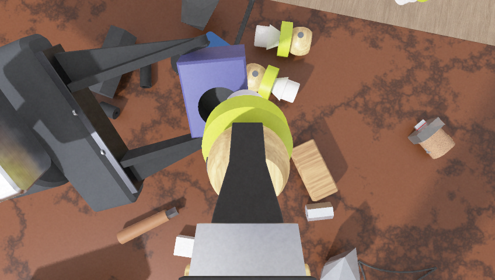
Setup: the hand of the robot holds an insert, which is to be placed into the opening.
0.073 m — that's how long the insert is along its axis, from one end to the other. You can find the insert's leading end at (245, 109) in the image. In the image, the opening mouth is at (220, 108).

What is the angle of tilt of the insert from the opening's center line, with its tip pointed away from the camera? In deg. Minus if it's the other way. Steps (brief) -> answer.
If it were straight, the insert would be seen about 24° from end-on
It's seen about 24° from end-on
Its rear end leans 24 - 24 = 0°
=> 0
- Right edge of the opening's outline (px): (242, 109)
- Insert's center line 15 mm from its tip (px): (245, 119)
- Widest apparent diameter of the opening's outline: 45 px
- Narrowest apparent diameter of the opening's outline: 40 px
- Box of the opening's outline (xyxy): [198, 87, 242, 127]
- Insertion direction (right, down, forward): [-0.03, -0.51, 0.86]
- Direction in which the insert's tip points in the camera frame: [-0.03, -0.51, 0.86]
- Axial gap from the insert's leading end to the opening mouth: 0.1 mm
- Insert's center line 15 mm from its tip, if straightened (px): (245, 119)
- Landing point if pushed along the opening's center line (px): (245, 108)
